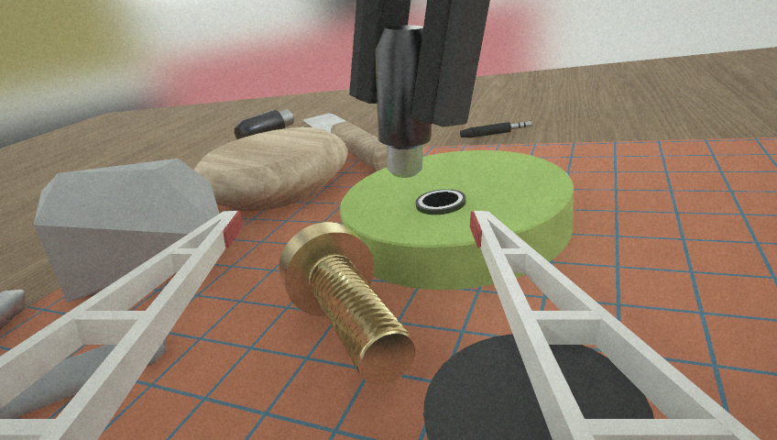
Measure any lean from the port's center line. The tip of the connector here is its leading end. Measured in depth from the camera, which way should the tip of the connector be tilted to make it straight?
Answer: Toward the camera

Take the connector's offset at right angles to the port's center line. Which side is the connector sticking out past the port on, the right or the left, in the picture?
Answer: left

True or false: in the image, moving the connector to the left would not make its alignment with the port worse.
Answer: False

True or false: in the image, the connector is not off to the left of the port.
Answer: False

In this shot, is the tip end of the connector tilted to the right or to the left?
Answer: It's tilted to the left.

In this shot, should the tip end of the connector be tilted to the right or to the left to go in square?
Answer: It should be tilted to the right.

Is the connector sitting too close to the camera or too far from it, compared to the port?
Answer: Too far

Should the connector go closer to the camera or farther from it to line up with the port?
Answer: Closer

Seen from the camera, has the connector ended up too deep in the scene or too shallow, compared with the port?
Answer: Too deep
